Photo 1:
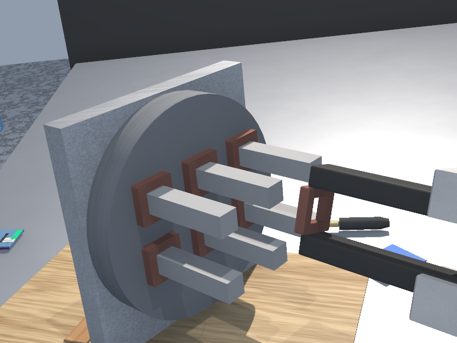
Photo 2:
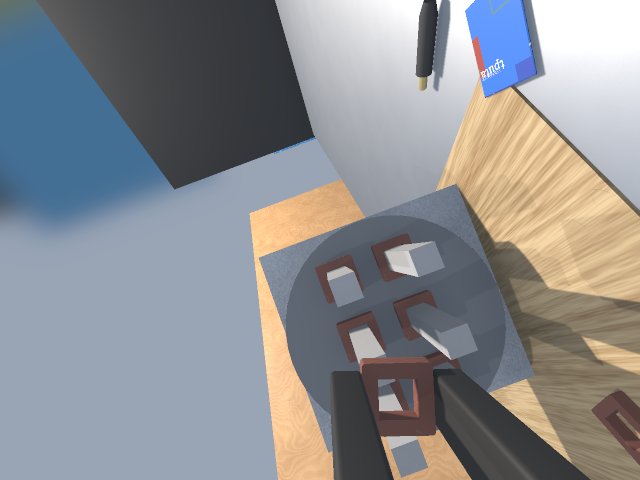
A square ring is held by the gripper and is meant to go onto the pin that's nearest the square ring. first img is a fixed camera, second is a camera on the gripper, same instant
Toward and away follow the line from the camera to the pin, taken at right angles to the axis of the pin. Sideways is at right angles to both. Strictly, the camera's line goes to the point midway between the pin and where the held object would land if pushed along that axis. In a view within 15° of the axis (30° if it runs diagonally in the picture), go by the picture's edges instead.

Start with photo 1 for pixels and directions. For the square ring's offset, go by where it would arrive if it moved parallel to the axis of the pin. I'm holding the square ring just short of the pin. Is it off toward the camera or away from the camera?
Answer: It's off away from the camera.
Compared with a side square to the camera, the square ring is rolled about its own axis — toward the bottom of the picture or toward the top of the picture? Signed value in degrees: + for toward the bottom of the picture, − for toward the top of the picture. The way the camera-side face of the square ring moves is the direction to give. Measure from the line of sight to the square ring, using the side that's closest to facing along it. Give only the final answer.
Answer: 12.9
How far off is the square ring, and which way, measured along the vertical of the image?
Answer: 2.0 mm toward the bottom
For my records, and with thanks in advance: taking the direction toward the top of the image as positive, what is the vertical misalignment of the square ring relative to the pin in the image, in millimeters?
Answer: -2.0 mm
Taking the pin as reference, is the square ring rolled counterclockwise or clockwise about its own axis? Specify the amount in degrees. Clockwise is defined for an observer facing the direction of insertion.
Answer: 18.8 deg clockwise
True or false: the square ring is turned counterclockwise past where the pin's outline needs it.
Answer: False
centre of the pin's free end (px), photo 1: (275, 194)
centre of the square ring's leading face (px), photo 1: (310, 207)
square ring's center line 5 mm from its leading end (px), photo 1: (318, 209)
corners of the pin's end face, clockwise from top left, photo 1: (268, 188), (282, 179), (283, 200), (269, 209)
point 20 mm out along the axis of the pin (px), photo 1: (305, 202)
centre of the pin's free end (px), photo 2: (377, 372)
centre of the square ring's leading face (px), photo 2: (394, 391)
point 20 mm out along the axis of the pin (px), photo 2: (386, 393)
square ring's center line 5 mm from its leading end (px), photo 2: (397, 397)
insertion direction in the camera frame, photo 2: [0.02, 0.06, 1.00]
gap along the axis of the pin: 22.4 mm
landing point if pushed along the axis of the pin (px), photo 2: (382, 368)
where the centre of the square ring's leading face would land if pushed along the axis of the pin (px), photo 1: (277, 198)
